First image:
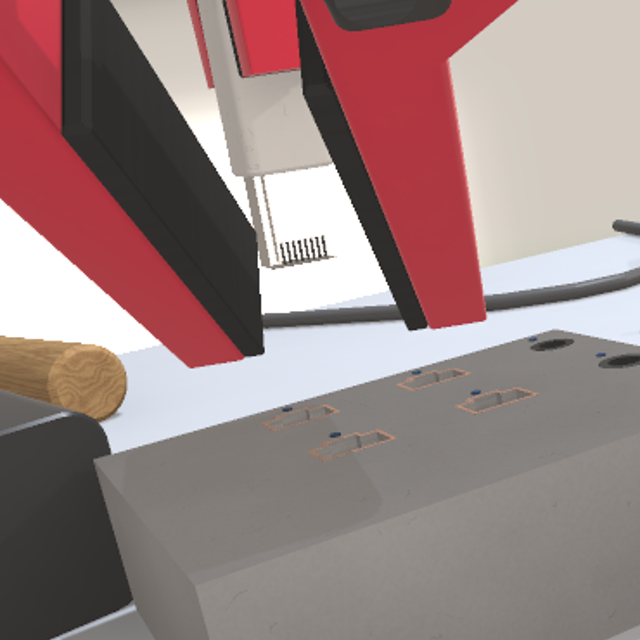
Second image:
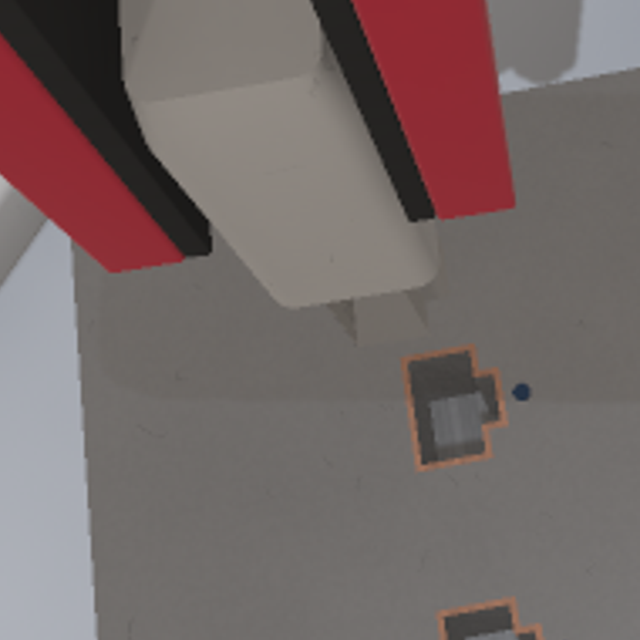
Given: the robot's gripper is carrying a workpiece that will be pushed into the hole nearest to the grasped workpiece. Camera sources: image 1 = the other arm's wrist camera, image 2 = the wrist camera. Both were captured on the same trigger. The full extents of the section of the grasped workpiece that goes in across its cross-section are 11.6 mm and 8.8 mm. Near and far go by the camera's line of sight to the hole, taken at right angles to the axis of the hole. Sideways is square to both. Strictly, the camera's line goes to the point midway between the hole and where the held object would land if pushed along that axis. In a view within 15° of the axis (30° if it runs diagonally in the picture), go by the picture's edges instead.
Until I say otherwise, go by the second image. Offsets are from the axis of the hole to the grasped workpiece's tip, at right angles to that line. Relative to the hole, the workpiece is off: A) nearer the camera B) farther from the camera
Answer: B

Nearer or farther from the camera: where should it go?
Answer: nearer

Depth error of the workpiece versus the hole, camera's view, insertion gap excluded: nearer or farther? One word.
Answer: farther
